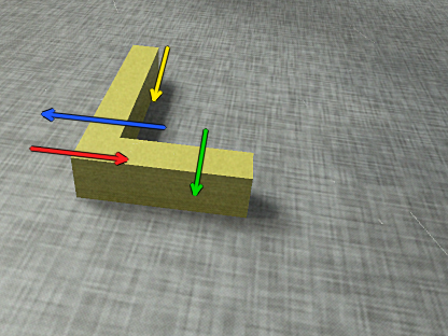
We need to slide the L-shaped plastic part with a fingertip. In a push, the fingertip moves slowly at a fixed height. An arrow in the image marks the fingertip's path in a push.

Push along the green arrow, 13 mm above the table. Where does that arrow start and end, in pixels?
From [205, 130] to [195, 193]

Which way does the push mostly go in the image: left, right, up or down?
down

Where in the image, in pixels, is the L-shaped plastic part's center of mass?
[142, 131]

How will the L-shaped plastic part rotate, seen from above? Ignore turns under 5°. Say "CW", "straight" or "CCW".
CW
